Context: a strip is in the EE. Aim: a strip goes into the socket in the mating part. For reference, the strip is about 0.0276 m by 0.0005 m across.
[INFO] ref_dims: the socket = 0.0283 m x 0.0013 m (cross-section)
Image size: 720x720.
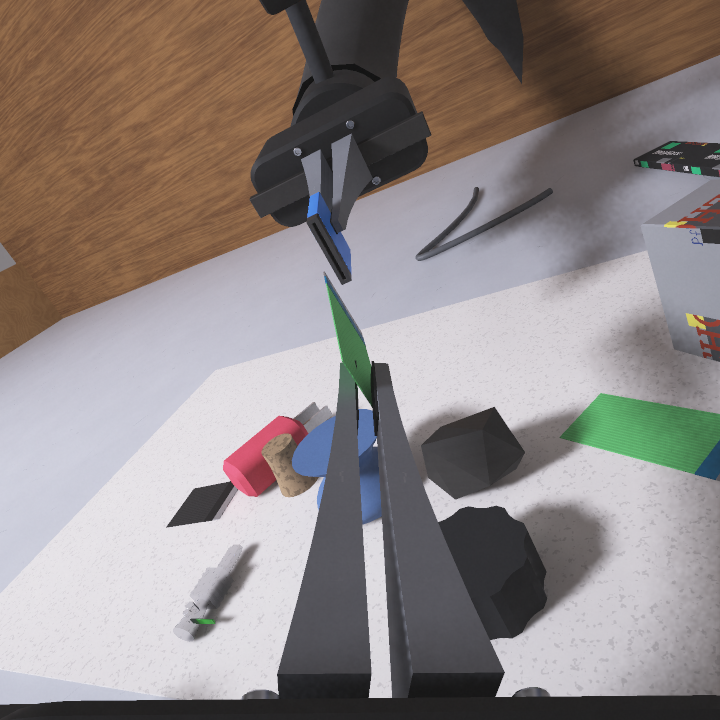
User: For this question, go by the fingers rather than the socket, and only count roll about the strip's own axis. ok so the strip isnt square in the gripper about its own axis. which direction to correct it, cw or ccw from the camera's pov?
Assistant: cw
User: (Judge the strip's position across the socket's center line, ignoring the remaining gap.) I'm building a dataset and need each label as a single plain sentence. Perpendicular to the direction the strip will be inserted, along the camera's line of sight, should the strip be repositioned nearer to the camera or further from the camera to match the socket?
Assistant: It should be repositioned further from the camera.
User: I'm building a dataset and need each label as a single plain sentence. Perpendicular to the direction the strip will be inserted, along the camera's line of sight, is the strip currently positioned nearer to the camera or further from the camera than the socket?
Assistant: It is positioned nearer to the camera.
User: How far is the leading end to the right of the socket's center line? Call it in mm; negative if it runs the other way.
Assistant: 5.4
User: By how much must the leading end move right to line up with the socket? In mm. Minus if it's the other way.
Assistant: -5.4
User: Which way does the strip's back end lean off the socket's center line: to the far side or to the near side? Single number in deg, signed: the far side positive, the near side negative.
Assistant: -4
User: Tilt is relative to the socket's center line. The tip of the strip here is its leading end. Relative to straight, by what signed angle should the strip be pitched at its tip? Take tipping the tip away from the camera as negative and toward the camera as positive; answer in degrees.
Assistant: +4°
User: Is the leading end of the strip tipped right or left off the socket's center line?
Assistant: Left
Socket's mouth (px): (329, 252)
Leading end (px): (343, 303)
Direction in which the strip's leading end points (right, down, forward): [-0.13, -0.51, 0.85]
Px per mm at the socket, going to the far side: 2.2
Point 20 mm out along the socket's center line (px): (329, 273)
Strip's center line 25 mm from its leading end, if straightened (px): (343, 342)
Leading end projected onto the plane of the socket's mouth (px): (342, 246)
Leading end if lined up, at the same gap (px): (327, 310)
